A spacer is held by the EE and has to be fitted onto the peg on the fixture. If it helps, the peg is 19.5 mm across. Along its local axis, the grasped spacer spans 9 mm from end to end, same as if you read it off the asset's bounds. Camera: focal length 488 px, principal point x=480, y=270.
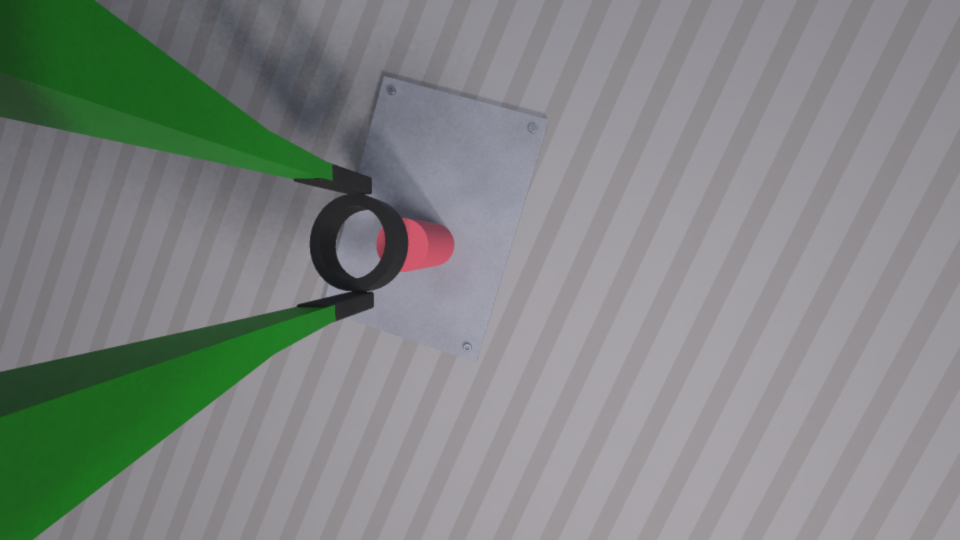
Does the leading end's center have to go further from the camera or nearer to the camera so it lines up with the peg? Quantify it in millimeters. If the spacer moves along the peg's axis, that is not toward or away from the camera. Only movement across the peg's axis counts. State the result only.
nearer, 5.3 mm

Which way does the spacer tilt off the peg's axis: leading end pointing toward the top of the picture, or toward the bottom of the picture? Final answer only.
down

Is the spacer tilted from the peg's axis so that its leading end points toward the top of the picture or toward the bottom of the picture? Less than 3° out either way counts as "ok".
down
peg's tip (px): x=402, y=245
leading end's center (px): x=366, y=244
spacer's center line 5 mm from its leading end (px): x=358, y=243
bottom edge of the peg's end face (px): x=402, y=272
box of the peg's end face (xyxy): [376, 218, 428, 271]
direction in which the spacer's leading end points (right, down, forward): [0.28, 0.04, 0.96]
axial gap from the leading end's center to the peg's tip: 20.6 mm
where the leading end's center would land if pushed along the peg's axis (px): x=387, y=244
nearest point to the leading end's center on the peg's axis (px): x=382, y=245
